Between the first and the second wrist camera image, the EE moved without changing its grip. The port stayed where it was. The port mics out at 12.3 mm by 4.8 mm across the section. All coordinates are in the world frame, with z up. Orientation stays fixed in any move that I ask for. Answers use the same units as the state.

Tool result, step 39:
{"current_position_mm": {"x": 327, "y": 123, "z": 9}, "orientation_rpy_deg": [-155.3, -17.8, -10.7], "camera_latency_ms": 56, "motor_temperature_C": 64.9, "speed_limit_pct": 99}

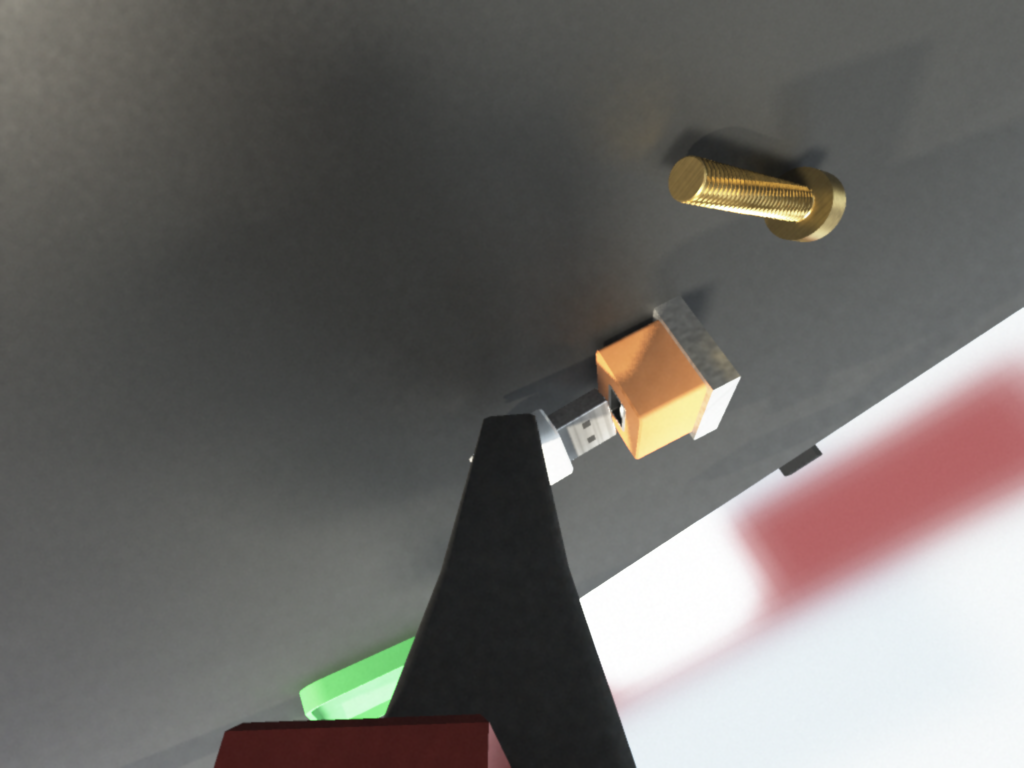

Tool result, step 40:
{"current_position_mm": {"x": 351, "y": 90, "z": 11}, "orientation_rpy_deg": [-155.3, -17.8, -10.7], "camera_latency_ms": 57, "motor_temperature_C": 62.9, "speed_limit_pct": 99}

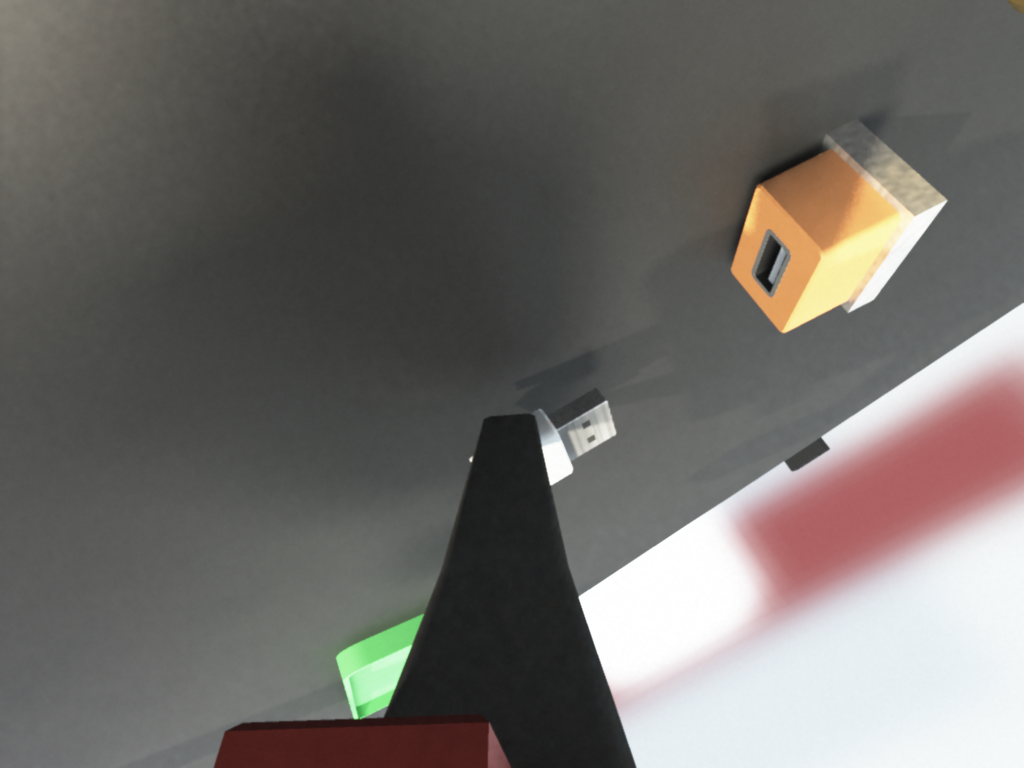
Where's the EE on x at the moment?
351
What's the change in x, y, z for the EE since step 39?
{"x": 24, "y": -33, "z": 2}
